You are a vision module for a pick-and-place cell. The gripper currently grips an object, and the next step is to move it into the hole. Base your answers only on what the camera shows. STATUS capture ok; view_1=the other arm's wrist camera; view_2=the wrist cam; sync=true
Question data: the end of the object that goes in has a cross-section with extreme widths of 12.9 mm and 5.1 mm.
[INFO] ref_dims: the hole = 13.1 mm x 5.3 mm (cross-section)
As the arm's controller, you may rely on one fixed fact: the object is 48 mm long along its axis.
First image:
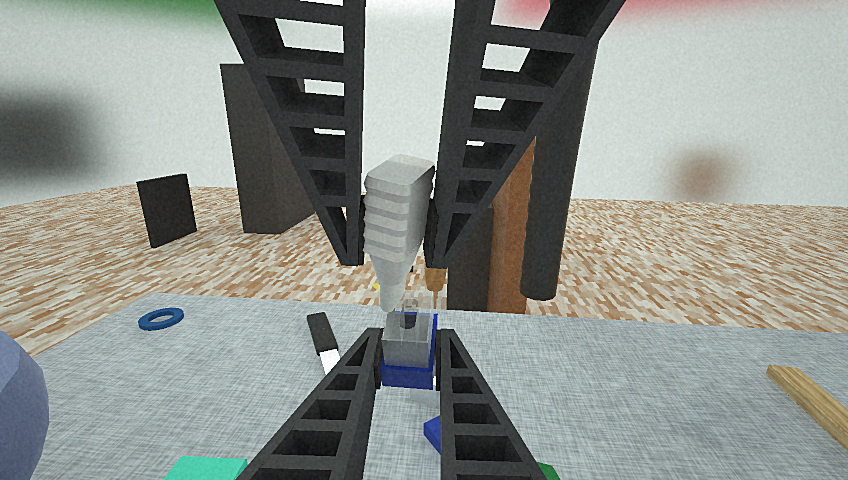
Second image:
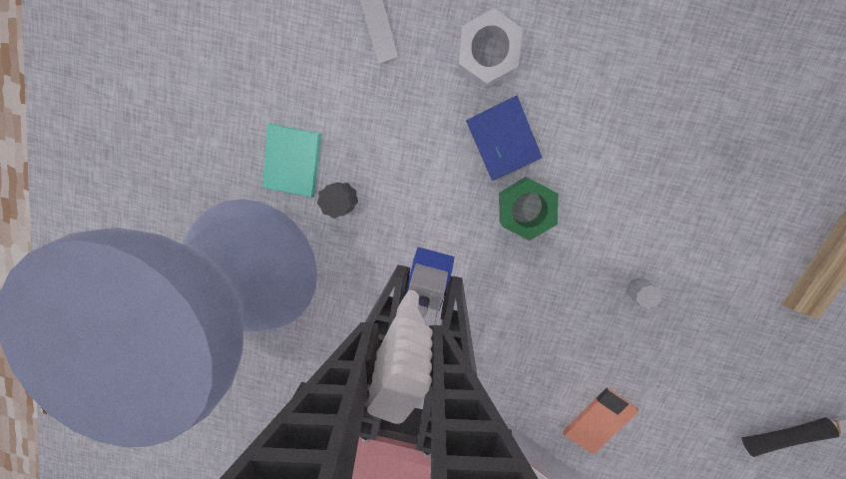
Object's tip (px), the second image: [408, 299]
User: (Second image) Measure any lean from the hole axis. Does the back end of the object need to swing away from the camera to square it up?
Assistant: Yes
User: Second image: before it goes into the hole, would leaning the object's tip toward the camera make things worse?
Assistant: no
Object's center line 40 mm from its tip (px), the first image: [400, 195]
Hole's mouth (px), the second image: [421, 307]
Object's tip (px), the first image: [391, 302]
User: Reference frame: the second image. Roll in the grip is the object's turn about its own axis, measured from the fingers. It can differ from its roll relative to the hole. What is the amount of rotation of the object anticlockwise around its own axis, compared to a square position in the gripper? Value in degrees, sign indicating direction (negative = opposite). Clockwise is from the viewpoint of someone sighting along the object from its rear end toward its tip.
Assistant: -26.8
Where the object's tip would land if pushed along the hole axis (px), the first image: [392, 304]
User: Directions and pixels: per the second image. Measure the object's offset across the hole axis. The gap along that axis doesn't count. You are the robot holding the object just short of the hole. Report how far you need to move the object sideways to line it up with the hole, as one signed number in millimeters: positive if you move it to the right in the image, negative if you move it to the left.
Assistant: +6.3 mm
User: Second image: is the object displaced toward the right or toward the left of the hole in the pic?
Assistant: toward the left
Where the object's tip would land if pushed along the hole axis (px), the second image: [408, 297]
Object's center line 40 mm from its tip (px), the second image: [399, 377]
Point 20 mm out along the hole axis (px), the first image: [406, 268]
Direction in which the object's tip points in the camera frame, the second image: [0.03, -0.48, 0.88]
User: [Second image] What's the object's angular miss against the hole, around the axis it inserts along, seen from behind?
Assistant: 16.1 degrees clockwise
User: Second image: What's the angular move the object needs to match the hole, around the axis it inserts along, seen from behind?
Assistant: 16.1 degrees counterclockwise
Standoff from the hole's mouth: 1.1 mm
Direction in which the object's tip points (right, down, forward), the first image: [-0.11, 0.84, 0.53]
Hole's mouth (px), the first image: [409, 313]
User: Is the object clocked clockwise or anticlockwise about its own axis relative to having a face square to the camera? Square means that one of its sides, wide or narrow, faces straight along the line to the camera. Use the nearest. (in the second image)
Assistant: Clockwise
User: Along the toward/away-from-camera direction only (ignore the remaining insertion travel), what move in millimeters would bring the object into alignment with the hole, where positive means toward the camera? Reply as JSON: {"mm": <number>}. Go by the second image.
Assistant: {"mm": -3.3}
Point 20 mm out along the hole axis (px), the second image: [412, 344]
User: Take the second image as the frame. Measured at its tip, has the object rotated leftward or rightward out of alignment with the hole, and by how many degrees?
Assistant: Leftward, 6.7°
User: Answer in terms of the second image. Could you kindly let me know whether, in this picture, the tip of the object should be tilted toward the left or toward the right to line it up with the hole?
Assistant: The tip should be tilted toward the right.
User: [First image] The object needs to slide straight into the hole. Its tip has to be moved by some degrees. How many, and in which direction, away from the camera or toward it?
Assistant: 4.5 degrees, away from the camera.
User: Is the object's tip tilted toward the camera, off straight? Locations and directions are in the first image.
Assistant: Yes.
